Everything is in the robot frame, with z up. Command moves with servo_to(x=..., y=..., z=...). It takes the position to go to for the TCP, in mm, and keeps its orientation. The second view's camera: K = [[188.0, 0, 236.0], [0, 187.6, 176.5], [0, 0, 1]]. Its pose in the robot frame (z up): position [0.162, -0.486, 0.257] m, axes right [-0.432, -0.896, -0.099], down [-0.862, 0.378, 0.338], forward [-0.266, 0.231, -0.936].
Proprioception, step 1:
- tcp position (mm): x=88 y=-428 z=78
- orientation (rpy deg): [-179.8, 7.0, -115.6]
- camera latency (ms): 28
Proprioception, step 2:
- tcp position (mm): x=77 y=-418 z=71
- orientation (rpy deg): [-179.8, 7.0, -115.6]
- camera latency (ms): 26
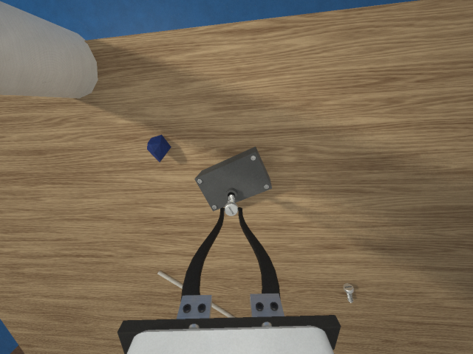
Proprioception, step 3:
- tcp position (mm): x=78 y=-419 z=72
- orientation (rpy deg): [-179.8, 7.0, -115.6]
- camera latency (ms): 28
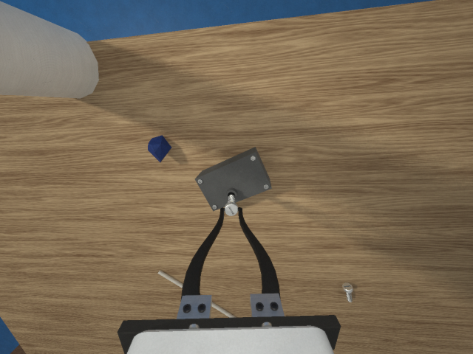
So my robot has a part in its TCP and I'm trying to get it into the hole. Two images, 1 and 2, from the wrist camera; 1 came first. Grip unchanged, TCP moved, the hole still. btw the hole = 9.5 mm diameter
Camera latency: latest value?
28 ms
